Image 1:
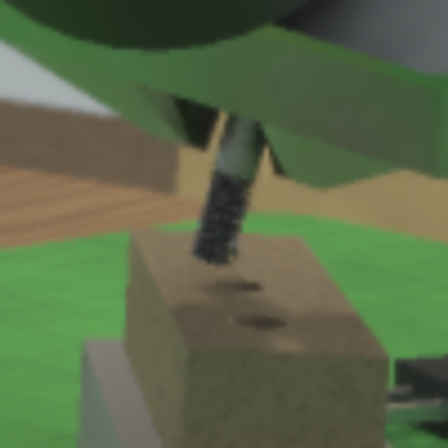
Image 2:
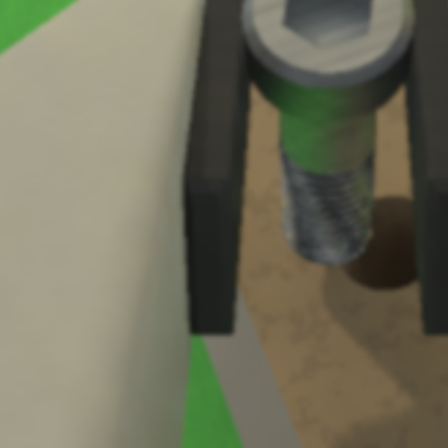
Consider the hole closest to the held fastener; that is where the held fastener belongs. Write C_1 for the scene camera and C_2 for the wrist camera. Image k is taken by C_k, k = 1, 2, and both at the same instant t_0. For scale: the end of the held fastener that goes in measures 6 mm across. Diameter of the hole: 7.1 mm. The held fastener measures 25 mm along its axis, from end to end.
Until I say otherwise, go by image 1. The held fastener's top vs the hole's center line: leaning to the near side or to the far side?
Near side
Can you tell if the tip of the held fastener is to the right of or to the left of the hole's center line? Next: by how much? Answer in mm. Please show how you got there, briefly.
Bottom at (210, 259), hole at (236, 285)
Gap along the axis ≈ 3.0 mm
Pushed straight in, it lands at (209, 282)
Its miss has a component of 27.0 px left
Scale that way ≈ 7.85 px/mm
Offset = 27.0 / 7.85 = 3.4 mm
So: 3.4 mm left
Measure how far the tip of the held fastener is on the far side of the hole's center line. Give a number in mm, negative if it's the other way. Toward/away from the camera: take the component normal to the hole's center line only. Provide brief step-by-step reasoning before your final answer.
Image 1: bottom at (210, 259), hole at (236, 285)
Image 2: bottom at (327, 227), hole at (388, 242)
Let g be the gap along the axis, d the offset away from image 1's camera, and s the offset to the right in image 1
s ≈ -3.4 mm
In image 1 it looks 3.1 mm out along the axis: 0.98 g + 0.2 d = 3.1
In image 2 it looks 2.4 mm out along the axis: 0.48 g + 0.87 d - 0.07 s = 2.4
Solving: g = 3.0 mm, d = 0.8 mm
So: 0.8
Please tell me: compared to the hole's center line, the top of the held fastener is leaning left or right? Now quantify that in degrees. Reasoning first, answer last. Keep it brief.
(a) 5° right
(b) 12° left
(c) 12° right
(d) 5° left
Bottom at (210, 259)
10 mm back along its center line: (231, 185)
If it were straight, that would be at (215, 182)
The difference has a component of 16.1 px right
At about 7.87 px/mm, that's 16.1 / 7.87 = 2.0 mm
Its top leans asin(2.0 / 10) = 12° that way, so its bottom points left
So: c
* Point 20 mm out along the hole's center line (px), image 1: (245, 130)
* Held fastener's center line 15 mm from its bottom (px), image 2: (327, 104)
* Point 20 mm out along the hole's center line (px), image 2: (326, 84)
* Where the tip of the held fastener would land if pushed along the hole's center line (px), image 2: (336, 248)
